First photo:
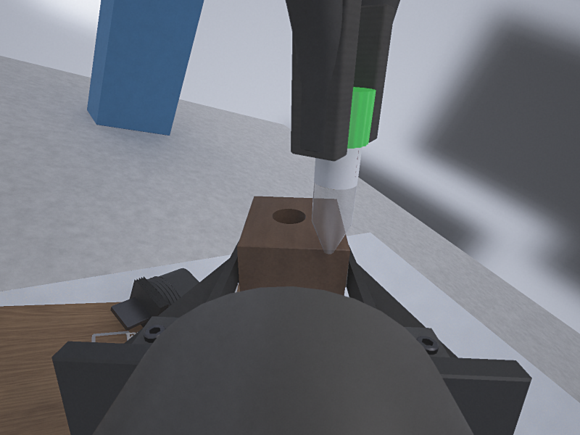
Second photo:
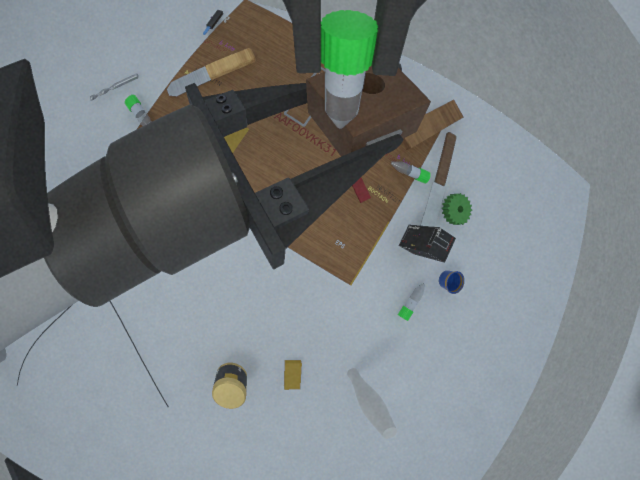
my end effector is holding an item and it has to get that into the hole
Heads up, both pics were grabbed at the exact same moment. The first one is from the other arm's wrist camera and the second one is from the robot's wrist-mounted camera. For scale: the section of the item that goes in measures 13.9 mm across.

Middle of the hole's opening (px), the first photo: (289, 216)
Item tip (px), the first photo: (328, 251)
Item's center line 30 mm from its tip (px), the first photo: (336, 172)
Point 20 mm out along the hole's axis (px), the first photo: (290, 173)
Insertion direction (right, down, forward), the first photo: [-0.03, 0.89, 0.45]
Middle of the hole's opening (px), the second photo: (370, 83)
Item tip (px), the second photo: (340, 125)
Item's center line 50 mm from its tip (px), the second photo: (348, 36)
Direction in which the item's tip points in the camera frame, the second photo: [0.00, 0.26, 0.97]
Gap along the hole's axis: 0.1 mm
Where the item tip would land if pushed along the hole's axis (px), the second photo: (340, 125)
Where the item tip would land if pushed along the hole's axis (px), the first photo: (328, 251)

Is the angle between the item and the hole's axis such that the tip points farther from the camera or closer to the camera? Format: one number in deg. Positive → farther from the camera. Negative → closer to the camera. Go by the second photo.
0.0

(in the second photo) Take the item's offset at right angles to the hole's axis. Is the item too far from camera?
No

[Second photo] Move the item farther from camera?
Yes
